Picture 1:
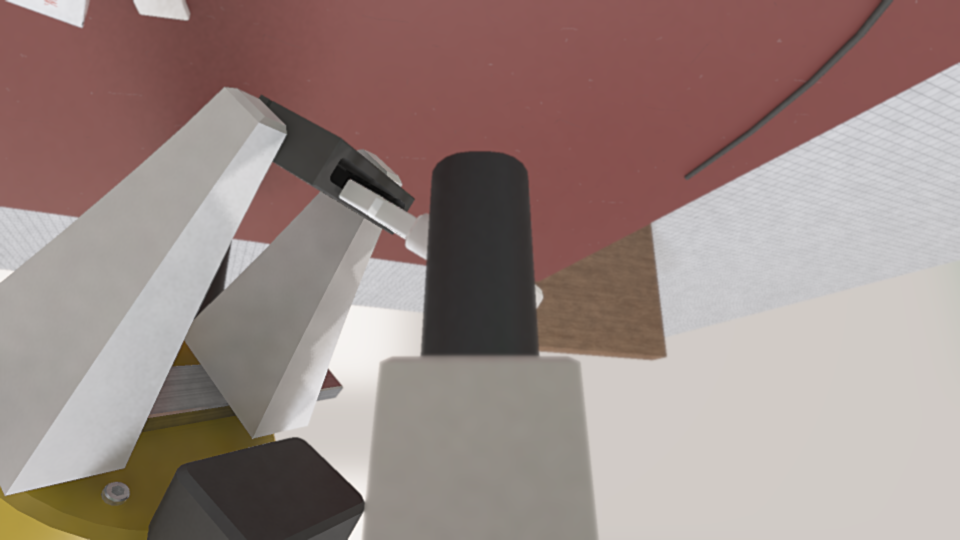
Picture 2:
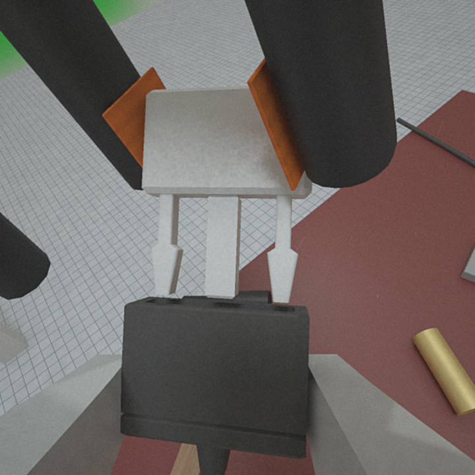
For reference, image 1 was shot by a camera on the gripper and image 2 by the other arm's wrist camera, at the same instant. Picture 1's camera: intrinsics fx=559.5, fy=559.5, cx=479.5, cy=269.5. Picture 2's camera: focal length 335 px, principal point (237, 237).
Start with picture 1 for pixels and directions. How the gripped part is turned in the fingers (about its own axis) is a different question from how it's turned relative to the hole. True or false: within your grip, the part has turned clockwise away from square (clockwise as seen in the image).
False

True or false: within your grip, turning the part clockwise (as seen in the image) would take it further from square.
False

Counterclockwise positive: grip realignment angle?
-25°

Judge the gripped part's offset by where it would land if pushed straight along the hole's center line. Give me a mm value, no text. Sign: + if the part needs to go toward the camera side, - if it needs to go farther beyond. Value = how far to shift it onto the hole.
0.8

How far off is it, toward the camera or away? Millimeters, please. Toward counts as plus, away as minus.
-0.8 mm

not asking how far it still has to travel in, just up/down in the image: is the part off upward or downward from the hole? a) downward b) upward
a

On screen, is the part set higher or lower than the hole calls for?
lower
